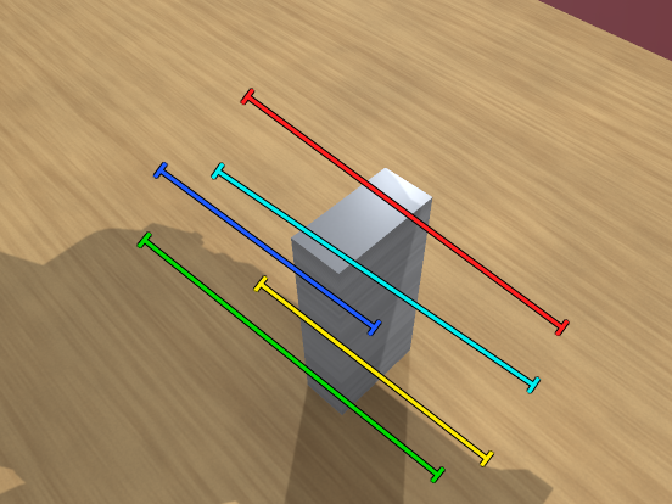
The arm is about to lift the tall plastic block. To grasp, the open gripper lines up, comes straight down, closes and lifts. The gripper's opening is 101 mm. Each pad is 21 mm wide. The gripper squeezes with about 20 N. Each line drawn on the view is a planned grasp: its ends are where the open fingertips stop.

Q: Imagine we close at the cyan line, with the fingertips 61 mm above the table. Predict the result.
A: It's held firmly, and lifts cleanly.
